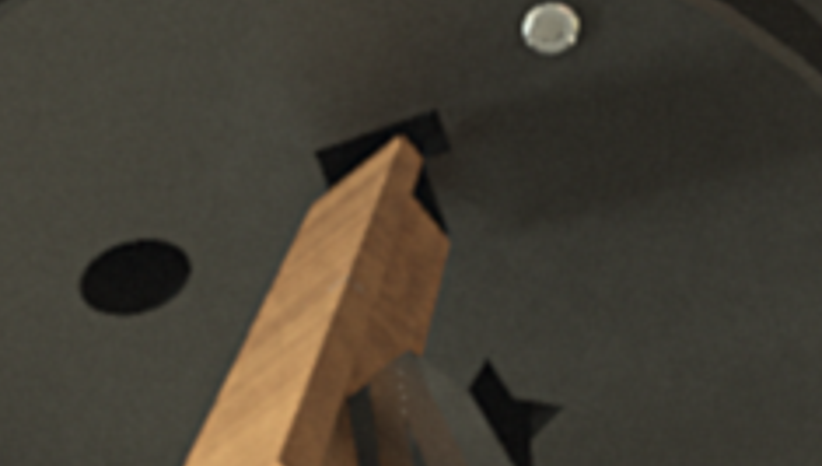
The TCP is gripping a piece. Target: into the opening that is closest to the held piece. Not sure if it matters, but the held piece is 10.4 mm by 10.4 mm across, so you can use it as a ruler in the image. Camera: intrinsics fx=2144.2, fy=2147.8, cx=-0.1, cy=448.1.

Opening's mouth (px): [396, 188]
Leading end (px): [392, 214]
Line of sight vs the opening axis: 19 degrees
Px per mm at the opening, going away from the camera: 10.4
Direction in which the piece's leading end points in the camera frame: [0.26, -0.36, 0.90]
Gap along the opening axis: 4 mm
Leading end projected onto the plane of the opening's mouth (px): [395, 200]
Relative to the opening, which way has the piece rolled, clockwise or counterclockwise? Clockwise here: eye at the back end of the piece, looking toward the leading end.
Counterclockwise
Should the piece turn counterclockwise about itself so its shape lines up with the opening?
No
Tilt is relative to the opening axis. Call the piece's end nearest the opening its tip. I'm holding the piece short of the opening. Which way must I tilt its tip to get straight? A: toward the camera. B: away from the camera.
A
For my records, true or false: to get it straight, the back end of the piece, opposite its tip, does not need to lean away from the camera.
False
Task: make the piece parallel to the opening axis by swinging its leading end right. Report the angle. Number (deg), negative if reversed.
-3
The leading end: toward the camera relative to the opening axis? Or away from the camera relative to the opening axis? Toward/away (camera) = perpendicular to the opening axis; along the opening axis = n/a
Away
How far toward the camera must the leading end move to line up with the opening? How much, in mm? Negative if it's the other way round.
1
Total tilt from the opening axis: 4 degrees
